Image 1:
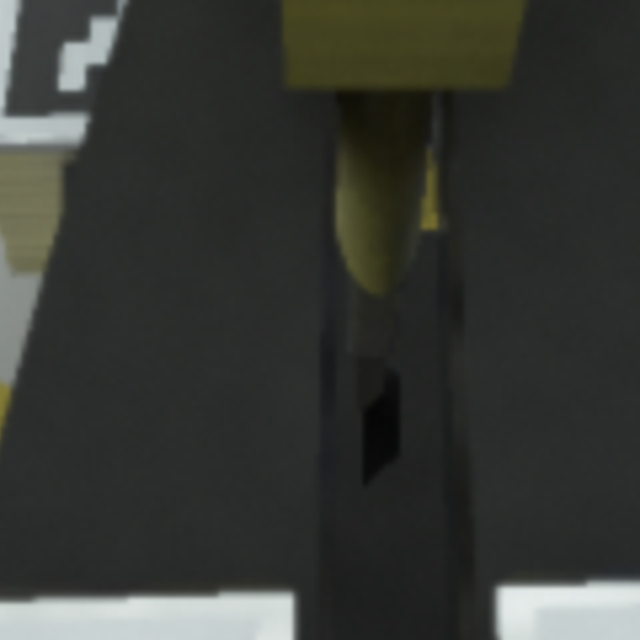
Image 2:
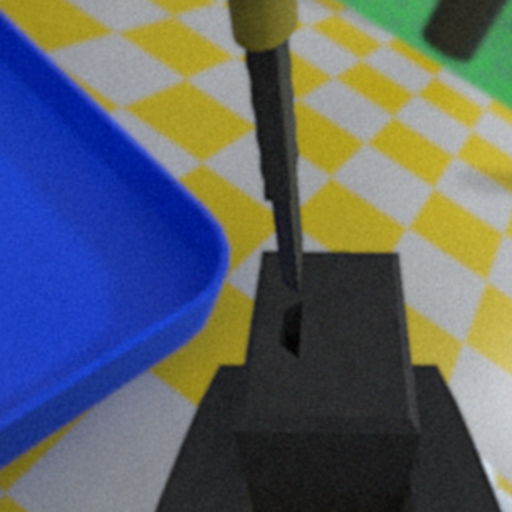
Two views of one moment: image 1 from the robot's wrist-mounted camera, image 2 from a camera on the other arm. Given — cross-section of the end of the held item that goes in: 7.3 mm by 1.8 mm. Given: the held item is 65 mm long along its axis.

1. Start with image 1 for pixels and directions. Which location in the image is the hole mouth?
(380, 413)
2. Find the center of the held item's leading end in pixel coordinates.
(368, 351)
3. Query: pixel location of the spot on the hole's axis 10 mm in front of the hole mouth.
(379, 347)
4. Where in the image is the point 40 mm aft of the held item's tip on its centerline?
(388, 19)
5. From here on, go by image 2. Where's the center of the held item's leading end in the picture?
(292, 269)
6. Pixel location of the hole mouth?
(290, 327)
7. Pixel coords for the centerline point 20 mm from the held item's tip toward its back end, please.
(272, 77)
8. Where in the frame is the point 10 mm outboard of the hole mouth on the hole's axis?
(286, 265)
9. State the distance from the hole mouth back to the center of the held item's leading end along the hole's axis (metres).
0.0094 m
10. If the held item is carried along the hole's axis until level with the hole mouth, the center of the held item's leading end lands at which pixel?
(296, 327)
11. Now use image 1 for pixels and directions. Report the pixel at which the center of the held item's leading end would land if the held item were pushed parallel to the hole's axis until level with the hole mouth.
(370, 413)
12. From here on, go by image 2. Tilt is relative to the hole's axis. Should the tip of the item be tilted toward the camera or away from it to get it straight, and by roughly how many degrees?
Away from the camera, 3°
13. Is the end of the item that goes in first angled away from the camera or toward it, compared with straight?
toward
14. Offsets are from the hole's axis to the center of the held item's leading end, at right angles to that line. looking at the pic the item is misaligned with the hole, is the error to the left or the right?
to the right
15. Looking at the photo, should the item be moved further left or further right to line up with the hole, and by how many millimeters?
Further left, 0.6 mm
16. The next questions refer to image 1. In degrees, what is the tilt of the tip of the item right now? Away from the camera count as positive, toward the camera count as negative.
+3°
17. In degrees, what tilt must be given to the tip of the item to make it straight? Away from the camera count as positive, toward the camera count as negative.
-3°
